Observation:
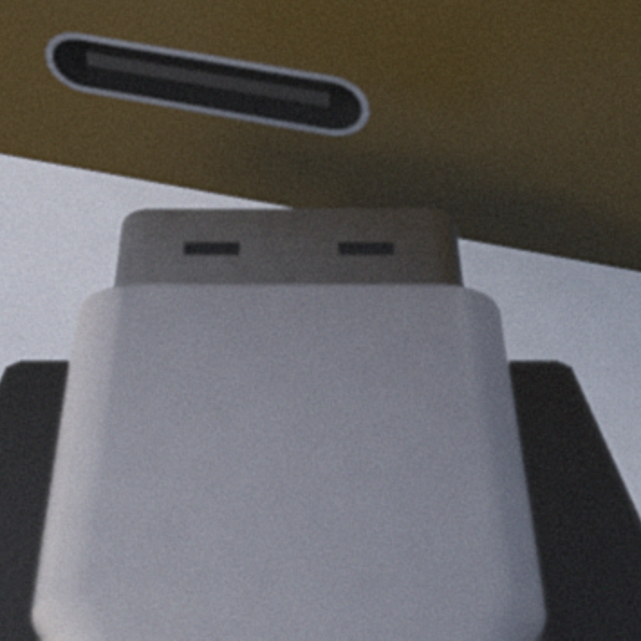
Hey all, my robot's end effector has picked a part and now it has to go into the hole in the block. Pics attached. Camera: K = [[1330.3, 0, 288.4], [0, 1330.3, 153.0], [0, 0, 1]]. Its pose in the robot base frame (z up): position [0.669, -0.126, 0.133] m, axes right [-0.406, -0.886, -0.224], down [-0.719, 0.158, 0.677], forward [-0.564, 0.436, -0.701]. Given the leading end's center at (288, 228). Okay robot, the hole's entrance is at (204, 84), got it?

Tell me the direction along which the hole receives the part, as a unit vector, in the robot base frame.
[0.00, 0.00, -1.00]
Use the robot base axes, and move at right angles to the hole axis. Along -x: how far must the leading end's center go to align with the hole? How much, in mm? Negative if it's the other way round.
-9.4
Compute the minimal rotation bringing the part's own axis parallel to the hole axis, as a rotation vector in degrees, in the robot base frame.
[-12, 5, 0]
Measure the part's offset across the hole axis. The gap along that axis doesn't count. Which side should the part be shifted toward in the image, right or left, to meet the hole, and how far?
Left, 13.1 mm
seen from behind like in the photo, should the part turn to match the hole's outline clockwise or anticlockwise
clockwise
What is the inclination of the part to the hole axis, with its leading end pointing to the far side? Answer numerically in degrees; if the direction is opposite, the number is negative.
+4
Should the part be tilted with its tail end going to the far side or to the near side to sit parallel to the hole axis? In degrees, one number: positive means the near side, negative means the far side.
-4
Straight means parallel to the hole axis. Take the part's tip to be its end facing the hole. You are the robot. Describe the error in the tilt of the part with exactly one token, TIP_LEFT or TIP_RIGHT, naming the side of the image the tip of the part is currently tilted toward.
TIP_LEFT
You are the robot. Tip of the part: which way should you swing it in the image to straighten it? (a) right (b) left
a
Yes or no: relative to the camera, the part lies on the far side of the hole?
Yes
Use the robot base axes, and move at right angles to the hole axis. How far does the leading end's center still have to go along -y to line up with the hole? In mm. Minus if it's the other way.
-9.2
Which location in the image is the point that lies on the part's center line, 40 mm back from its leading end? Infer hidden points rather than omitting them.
(288, 605)
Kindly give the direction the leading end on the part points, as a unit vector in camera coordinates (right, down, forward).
[0.00, -0.68, 0.73]
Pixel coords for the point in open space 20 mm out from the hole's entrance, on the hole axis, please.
(147, 219)
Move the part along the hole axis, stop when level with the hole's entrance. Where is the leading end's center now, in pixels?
(317, 135)
